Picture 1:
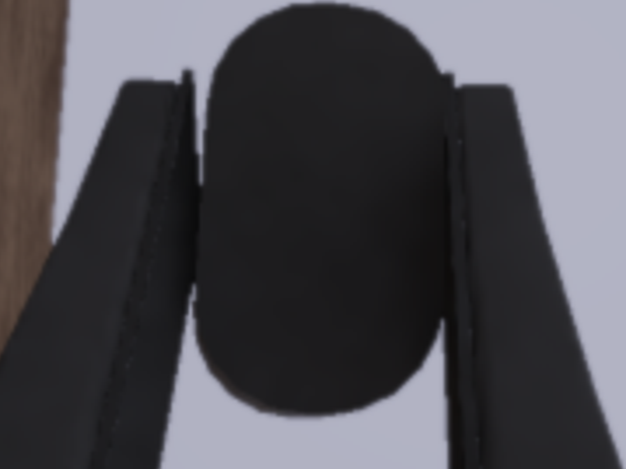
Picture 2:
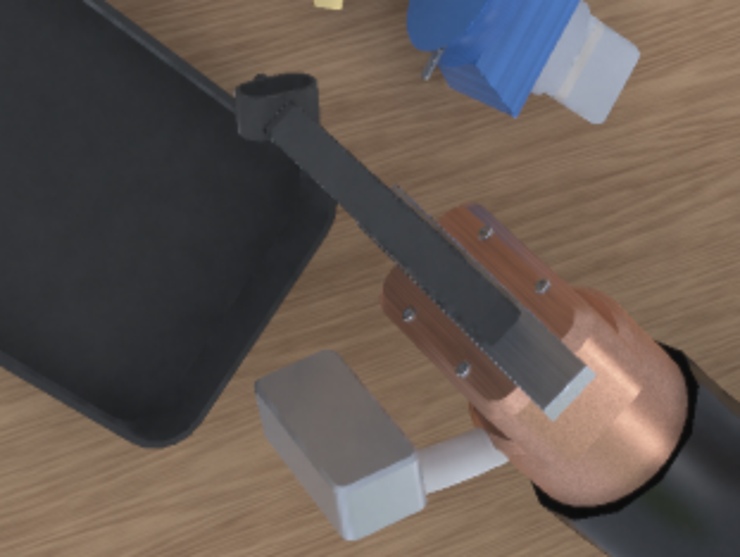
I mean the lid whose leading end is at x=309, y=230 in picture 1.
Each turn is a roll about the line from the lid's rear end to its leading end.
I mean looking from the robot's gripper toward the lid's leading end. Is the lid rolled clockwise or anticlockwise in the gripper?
Clockwise

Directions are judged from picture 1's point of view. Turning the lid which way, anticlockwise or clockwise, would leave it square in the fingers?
Anticlockwise
